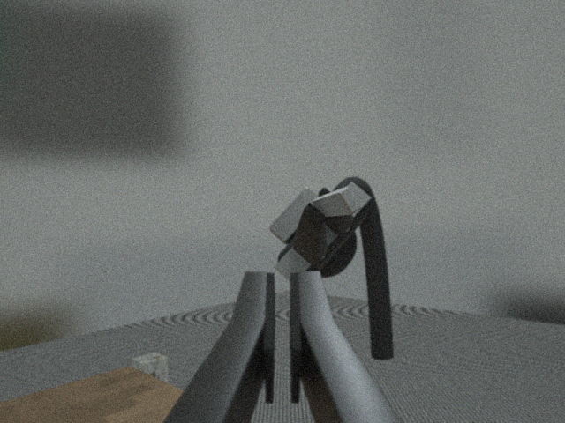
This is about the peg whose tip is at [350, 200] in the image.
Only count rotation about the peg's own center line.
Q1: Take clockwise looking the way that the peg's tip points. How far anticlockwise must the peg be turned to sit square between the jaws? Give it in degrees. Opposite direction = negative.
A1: -15
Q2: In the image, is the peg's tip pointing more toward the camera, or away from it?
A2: Toward
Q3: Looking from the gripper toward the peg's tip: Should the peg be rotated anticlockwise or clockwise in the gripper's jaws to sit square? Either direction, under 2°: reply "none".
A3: Clockwise
